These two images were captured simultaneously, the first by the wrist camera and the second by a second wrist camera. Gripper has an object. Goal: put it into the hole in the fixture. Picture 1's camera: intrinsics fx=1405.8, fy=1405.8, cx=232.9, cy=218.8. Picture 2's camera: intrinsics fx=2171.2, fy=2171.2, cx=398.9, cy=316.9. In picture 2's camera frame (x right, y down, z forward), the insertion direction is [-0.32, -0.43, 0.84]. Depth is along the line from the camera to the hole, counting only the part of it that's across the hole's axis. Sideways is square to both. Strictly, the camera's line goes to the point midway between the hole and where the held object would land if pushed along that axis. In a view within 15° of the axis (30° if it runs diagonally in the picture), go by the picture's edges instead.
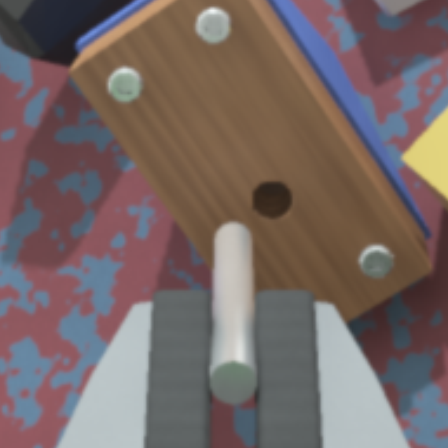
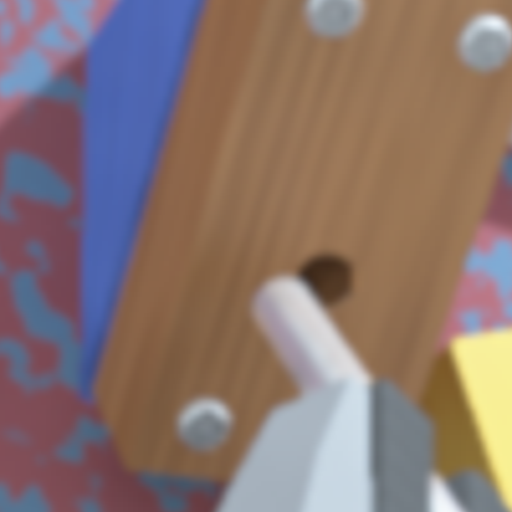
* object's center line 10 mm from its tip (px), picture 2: [319, 362]

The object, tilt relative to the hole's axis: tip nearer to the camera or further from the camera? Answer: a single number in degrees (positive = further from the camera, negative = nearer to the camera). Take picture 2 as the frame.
-3

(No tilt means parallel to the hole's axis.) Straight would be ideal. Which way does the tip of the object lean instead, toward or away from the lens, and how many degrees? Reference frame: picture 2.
Toward the lens, 3°
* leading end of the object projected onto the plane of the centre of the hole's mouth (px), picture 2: [260, 272]
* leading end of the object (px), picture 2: [281, 304]
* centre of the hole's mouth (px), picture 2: [324, 282]
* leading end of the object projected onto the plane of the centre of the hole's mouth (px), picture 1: [235, 223]
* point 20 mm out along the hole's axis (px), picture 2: [398, 390]
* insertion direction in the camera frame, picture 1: [0.05, -0.33, 0.94]

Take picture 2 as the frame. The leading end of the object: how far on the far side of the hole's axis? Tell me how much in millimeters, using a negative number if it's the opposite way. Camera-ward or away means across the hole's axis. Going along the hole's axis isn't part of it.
-4

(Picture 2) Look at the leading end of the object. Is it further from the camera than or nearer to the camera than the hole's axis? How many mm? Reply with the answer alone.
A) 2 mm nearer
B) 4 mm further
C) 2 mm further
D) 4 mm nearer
D
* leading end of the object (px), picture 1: [233, 240]
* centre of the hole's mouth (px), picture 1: [272, 200]
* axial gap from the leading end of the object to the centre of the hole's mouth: 6 mm
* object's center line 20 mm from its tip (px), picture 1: [233, 298]
